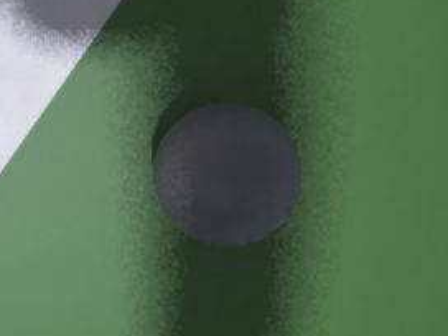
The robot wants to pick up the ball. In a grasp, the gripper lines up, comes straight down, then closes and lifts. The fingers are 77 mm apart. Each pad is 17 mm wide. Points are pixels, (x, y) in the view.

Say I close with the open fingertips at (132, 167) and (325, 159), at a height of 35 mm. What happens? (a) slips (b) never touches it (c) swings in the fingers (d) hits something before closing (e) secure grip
e
